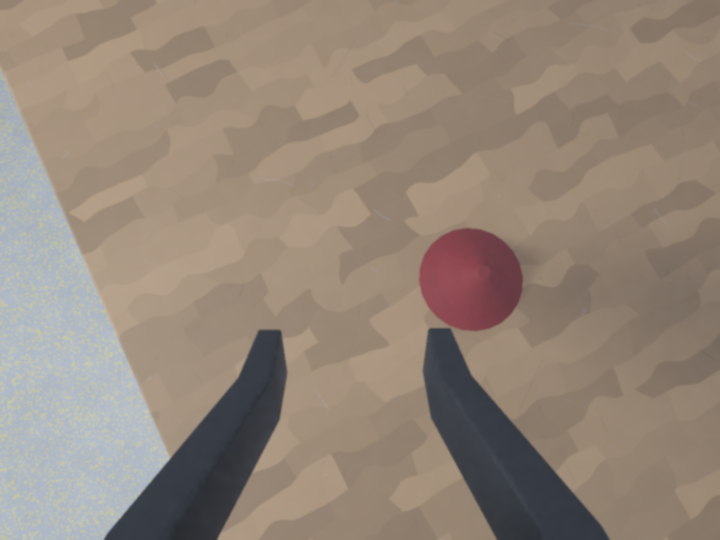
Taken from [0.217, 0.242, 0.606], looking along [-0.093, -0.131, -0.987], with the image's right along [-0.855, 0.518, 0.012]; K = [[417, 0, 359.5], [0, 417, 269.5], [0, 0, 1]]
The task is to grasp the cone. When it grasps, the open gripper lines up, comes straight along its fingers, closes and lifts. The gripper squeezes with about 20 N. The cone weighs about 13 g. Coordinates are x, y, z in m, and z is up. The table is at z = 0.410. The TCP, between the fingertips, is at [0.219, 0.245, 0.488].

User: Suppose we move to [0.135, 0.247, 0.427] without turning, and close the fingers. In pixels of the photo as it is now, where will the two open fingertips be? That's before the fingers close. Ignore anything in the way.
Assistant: [476, 249] and [564, 249]

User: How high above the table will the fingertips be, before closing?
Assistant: 0.017 m

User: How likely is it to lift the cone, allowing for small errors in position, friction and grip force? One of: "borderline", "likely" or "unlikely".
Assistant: unlikely

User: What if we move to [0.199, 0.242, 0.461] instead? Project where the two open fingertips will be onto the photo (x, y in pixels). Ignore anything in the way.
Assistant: [343, 313] and [456, 312]

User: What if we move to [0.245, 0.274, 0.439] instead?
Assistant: [283, 450] and [386, 449]

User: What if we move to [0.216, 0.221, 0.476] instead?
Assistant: [260, 280] and [385, 279]

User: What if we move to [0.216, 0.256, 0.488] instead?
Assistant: [313, 381] and [454, 379]

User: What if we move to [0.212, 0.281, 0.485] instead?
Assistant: [374, 453] and [516, 452]

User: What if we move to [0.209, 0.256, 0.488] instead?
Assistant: [337, 369] and [478, 368]

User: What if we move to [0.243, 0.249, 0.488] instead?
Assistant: [215, 413] and [359, 411]

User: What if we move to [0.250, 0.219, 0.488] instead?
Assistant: [142, 330] and [282, 329]
